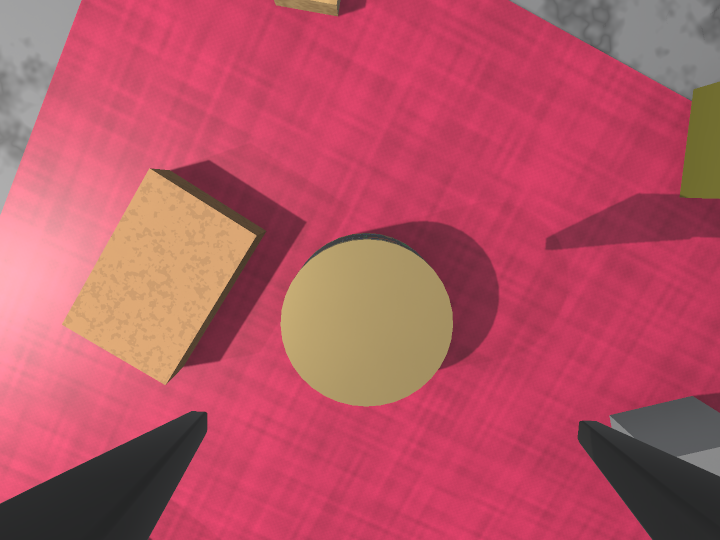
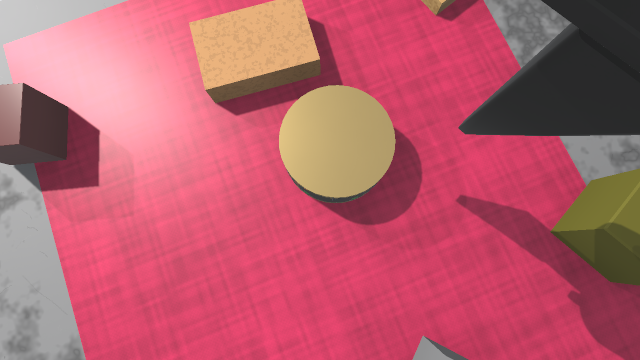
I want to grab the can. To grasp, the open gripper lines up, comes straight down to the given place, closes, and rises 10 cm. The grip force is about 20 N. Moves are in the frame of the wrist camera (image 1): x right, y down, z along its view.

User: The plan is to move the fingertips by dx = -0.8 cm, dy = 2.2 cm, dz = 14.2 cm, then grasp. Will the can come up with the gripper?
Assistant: No

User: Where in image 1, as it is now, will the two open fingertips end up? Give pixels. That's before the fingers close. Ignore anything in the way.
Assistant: [274, 382] and [447, 386]

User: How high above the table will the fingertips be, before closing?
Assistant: 1.7 cm
